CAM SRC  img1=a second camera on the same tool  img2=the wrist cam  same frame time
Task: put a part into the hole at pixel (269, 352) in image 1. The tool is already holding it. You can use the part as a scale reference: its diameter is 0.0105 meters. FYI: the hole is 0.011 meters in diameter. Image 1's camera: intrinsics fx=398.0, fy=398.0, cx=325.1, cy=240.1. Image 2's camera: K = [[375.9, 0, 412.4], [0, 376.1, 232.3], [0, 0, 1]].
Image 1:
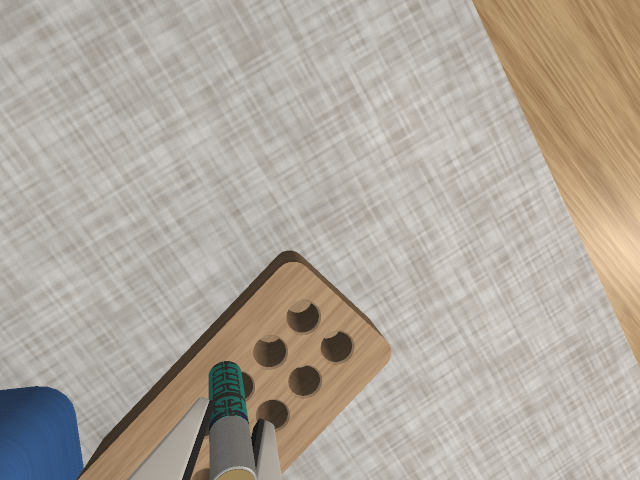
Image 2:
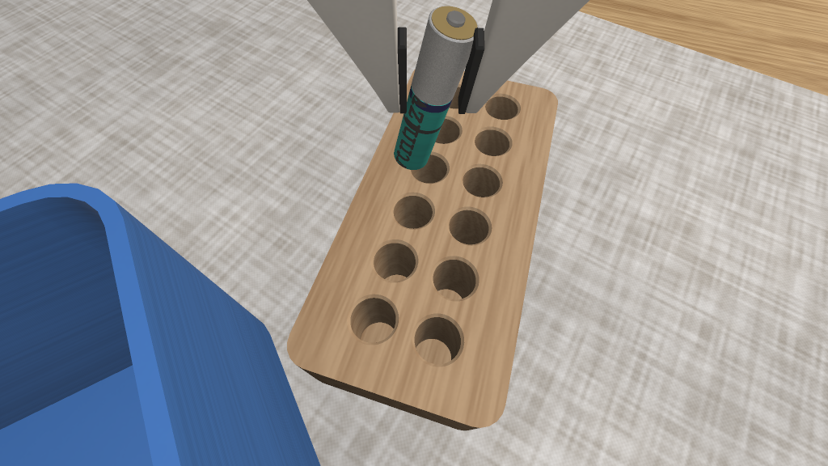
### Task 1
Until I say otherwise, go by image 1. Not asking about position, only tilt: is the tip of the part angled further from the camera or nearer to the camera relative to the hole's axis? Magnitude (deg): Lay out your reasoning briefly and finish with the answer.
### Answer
If it were straight, the part would be seen about 26° from end-on
It's seen about 34° from end-on
Its tail end leans 34 - 26 = 8° further from the camera, so its tip points nearer to the camera
Final answer: nearer, 8°
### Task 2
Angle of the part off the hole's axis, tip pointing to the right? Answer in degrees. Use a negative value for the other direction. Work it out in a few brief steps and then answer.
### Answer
Tip at (225, 374)
30 mm back along its center line: (230, 441)
If it were straight, that would be at (212, 429)
The difference has a component of 18.9 px to the right
At about 3.99 px/mm, that's 18.9 / 3.99 = 4.7 mm
Its tail end leans asin(4.7 / 30) = 9° that way, so its tip points to the left
Final answer: -9
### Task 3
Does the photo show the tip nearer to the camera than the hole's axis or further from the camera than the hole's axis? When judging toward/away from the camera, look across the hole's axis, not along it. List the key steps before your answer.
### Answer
Image 1: tip at (225, 374), hole at (269, 352)
Image 2: tip at (410, 156), hole at (442, 129)
Let g be the gap along the axis, d the offset away from image 1's camera, and s the offset to the right in image 1
s ≈ -13.7 mm
In image 1 it looks 6.2 mm out along the axis: 0.39 g + 0.91 d + 0.11 s = 6.2
In image 2 it looks -8.7 mm out along the axis: 0.7 g - 0.64 d + 0.31 s = -8.7
Solving: g = 1.0 mm, d = 8.0 mm
Final answer: further
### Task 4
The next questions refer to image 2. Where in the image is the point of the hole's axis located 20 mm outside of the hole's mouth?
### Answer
(449, 76)
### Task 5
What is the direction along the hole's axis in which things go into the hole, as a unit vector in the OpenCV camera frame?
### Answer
[-0.01, 0.49, 0.87]
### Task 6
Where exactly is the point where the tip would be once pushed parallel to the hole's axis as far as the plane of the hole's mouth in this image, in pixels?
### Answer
(410, 158)
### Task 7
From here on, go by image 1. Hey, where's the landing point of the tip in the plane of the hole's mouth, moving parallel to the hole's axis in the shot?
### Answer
(225, 373)
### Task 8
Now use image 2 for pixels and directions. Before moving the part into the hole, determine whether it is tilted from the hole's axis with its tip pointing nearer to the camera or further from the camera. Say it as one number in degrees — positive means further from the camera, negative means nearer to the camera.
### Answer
3
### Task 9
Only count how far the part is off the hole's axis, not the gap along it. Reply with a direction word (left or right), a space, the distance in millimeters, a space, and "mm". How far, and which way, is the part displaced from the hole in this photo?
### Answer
left 9.4 mm
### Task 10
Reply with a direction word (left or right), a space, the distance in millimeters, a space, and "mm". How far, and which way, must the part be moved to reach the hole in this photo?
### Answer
right 9.4 mm
